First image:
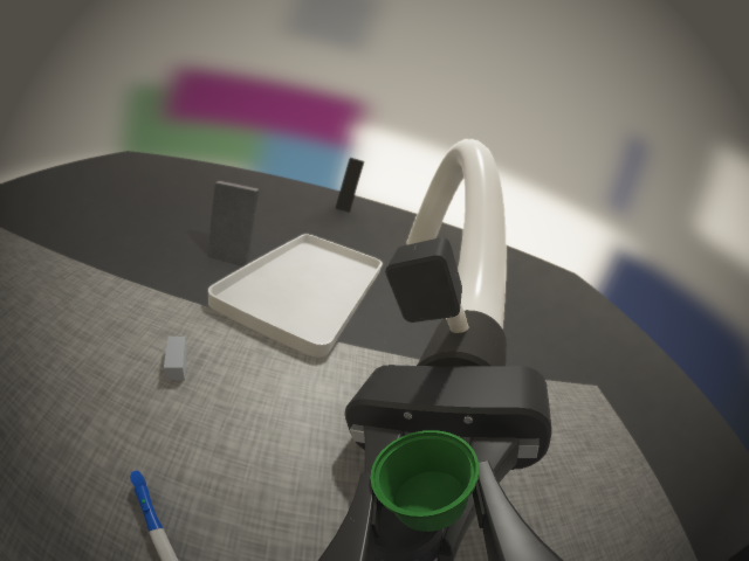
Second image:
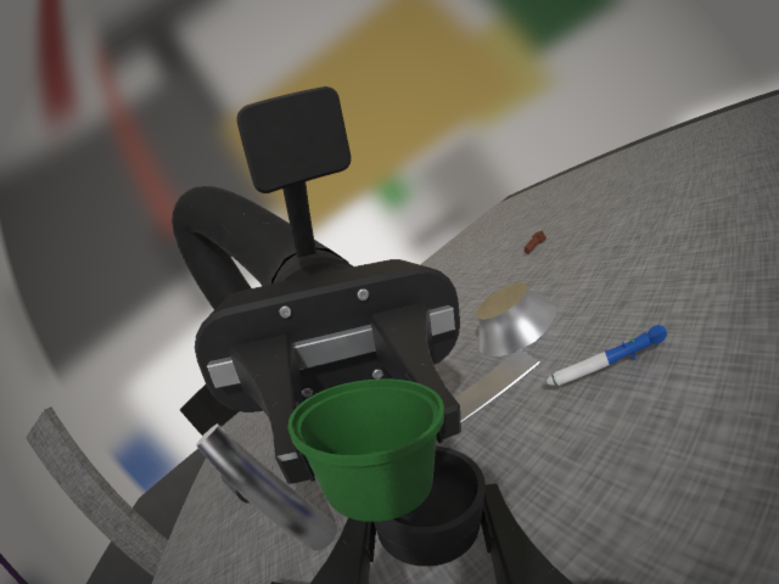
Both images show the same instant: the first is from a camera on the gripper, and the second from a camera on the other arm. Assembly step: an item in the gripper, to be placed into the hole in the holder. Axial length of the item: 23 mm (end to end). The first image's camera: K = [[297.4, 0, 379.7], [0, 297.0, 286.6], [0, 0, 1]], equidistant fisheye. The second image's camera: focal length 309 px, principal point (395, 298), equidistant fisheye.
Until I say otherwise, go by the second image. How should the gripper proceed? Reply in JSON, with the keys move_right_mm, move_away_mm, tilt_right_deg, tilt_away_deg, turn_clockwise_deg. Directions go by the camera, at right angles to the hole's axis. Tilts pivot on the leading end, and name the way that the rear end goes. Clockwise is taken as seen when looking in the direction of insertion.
{"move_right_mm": 13.0, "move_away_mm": 4.7, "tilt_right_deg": 0, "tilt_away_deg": -7, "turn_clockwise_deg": 0}

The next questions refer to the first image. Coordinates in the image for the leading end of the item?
(430, 499)

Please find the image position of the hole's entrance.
(398, 517)

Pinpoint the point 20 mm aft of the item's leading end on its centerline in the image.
(425, 473)

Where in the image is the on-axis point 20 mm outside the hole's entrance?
(390, 490)

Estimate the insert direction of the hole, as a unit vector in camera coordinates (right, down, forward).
[0.17, 0.96, 0.22]

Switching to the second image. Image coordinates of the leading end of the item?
(378, 482)

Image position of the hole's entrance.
(425, 484)

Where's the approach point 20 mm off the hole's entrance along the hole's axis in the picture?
(422, 437)

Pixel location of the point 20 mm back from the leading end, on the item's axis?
(366, 421)

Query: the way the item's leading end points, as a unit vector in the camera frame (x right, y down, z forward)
[0.11, 0.98, 0.15]

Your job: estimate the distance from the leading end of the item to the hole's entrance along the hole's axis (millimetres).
9.6 mm

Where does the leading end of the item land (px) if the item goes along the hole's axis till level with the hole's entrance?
(382, 502)

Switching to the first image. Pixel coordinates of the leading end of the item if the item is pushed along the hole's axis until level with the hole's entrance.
(431, 511)

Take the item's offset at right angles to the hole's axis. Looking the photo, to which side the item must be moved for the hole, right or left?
Left
